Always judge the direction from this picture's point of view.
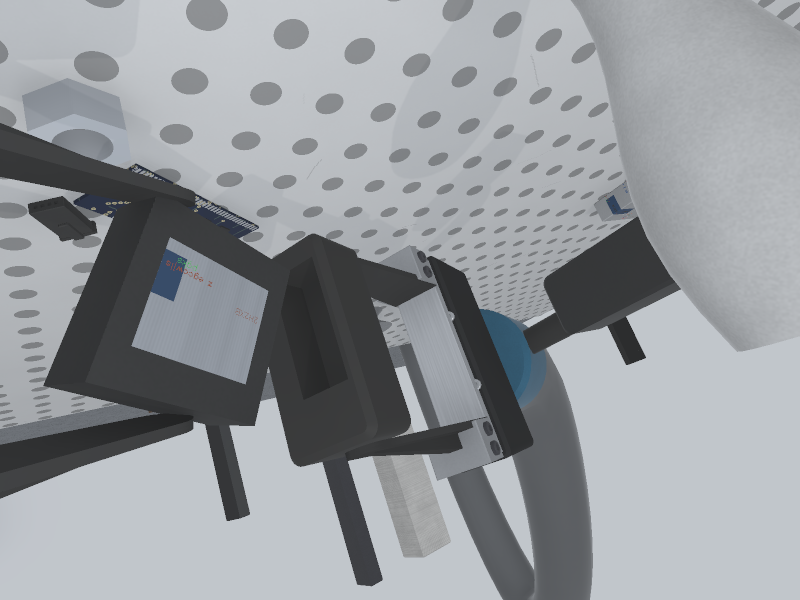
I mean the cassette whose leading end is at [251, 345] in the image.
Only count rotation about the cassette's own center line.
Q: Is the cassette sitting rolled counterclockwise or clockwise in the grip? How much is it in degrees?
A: Counterclockwise, 8°
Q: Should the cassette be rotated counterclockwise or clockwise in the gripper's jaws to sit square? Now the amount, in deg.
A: Clockwise, 8°
